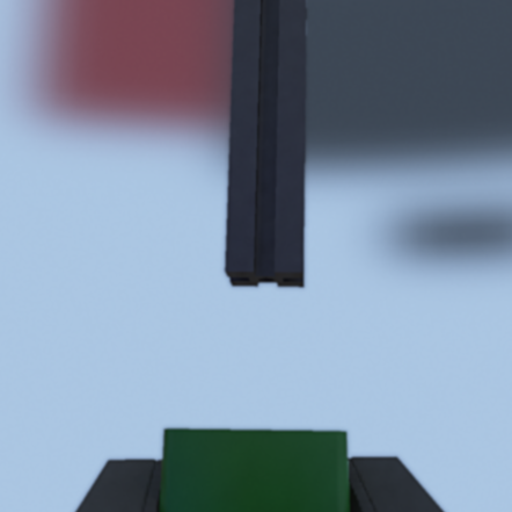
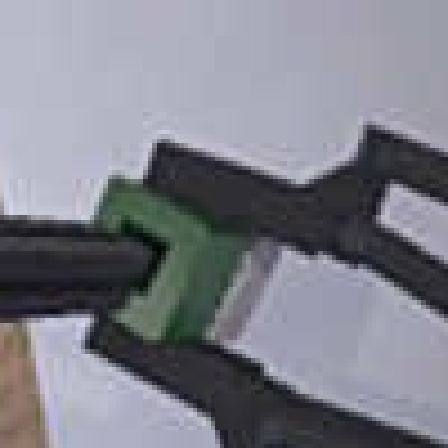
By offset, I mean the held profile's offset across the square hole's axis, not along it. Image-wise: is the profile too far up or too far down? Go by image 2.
Too far down

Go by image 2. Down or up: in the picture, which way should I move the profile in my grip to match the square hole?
up

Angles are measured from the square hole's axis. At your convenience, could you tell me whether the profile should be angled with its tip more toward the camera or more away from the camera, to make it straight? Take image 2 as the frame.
Toward

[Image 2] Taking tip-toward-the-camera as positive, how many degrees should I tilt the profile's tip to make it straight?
4 degrees

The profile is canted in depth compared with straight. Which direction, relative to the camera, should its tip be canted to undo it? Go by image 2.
Toward the camera

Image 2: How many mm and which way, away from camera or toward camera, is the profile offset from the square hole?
6.6 mm toward the camera.

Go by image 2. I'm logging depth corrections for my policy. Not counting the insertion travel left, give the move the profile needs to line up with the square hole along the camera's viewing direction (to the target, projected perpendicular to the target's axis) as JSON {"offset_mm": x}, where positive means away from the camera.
{"offset_mm": 6.6}

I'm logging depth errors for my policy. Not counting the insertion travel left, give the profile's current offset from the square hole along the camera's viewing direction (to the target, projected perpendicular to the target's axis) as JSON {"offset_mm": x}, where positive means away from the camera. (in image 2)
{"offset_mm": -6.6}
